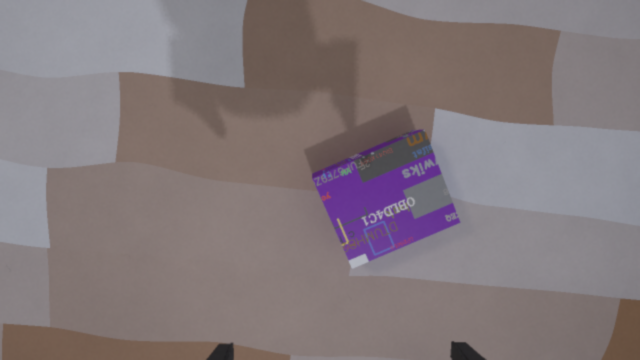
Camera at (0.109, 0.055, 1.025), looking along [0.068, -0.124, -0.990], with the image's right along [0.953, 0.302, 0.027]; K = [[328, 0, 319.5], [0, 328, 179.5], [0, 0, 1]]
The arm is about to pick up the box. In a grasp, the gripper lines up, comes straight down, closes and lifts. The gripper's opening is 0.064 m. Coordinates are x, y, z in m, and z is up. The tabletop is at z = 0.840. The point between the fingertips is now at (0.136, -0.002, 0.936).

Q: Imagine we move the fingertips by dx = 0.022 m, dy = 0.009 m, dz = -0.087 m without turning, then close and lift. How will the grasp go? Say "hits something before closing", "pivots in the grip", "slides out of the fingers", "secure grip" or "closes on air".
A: slides out of the fingers

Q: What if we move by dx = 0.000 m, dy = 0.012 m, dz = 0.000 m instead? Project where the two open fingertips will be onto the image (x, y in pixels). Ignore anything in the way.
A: (245, 313) and (465, 312)
